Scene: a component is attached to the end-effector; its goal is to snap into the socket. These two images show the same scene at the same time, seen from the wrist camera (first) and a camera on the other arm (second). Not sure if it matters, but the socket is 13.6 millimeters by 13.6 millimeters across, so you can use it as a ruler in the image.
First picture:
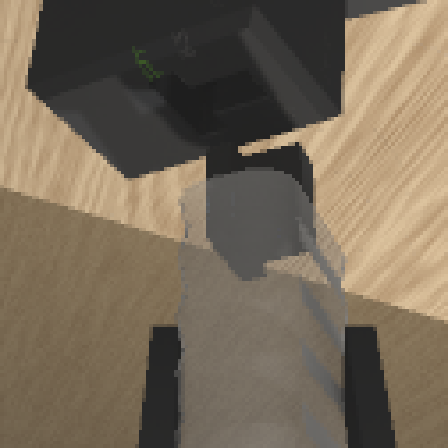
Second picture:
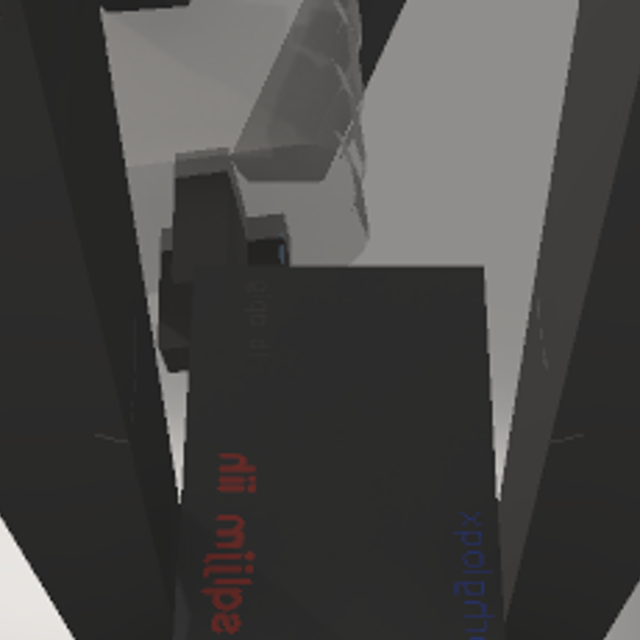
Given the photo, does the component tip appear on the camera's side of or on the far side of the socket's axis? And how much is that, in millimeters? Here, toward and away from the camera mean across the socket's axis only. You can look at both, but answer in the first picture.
9.8 mm to the far side
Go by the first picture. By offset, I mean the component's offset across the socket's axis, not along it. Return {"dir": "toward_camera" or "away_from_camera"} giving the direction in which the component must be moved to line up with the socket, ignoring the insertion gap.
{"dir": "toward_camera"}
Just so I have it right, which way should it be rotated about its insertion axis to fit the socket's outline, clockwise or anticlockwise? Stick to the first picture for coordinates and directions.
Anticlockwise
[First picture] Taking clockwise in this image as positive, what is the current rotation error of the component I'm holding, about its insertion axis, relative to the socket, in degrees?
+8.1°
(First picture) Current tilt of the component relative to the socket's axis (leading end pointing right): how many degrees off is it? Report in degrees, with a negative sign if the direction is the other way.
-3.7
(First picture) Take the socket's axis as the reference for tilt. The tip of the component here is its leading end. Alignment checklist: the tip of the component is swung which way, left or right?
left
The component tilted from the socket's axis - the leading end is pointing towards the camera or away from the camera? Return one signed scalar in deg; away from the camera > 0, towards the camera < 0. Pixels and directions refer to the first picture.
1.1
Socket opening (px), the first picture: [215, 98]
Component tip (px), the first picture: [265, 161]
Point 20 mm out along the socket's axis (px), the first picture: [203, 218]
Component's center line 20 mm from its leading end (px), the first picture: [266, 280]
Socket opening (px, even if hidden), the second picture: [344, 358]
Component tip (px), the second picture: [214, 325]
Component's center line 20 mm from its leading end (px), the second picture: [216, 165]
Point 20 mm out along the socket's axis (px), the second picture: [343, 206]
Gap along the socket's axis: 3.0 mm
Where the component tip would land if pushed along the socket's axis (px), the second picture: [213, 349]
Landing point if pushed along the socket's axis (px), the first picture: [266, 144]
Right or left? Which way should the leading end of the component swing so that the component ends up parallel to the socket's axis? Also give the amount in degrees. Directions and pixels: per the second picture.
1.4° left
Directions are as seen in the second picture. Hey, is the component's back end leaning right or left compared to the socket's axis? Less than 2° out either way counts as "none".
none
